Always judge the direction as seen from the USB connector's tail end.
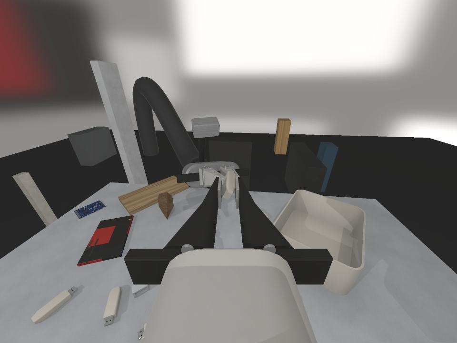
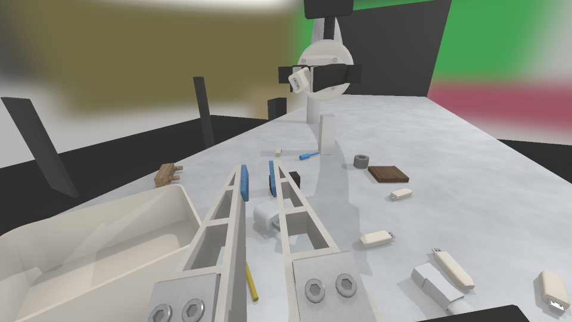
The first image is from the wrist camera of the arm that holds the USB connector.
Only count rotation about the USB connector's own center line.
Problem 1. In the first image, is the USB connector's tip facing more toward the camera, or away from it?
Away

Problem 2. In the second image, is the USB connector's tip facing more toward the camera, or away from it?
Toward

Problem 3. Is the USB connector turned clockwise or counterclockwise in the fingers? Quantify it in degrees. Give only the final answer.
Clockwise, 26 degrees
